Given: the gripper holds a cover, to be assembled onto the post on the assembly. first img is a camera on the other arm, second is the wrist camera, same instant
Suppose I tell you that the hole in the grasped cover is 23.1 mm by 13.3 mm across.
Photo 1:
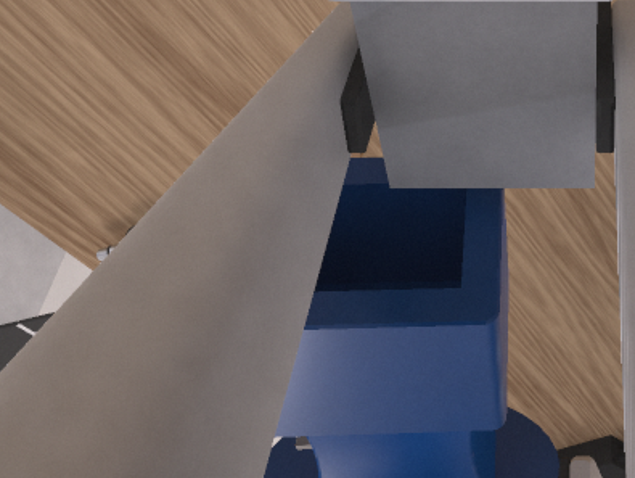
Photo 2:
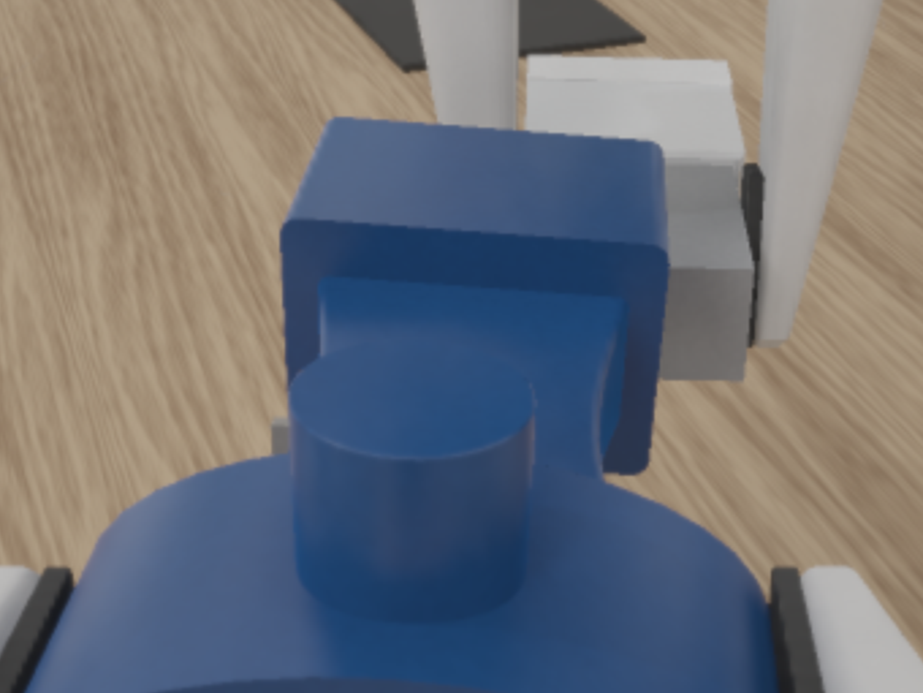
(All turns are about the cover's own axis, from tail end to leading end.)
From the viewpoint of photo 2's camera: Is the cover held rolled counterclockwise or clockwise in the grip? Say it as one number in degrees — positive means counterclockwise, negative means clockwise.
-4
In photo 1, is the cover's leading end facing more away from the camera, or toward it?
toward
